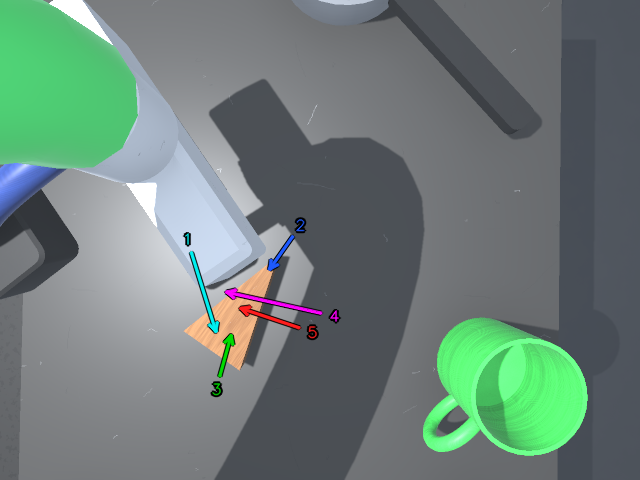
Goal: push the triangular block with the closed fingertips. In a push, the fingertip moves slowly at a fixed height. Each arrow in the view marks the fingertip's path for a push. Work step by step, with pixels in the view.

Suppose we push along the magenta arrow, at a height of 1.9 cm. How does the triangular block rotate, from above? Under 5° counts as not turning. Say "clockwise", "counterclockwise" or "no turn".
Center of mass: (236, 316)
Path: (320, 313) to (226, 292)
Looking along the push, its line passes 1.9 cm right of the center of mass.
Pushing on the right turns it counterclockwise.
Answer: counterclockwise
